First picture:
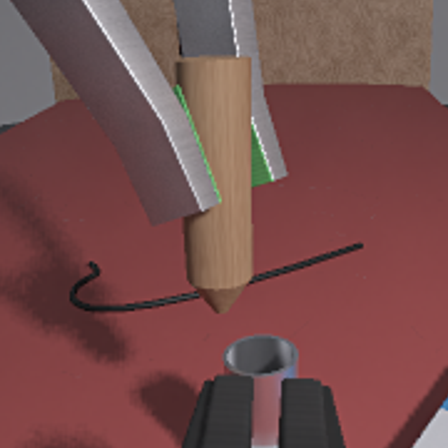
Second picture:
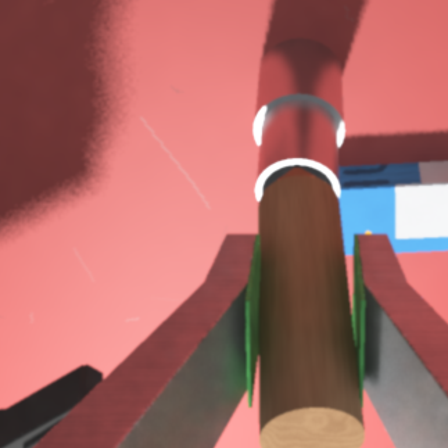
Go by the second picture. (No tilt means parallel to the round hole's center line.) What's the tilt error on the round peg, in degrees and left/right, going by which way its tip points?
3° left

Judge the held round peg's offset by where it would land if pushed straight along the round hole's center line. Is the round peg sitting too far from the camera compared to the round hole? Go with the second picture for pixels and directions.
No
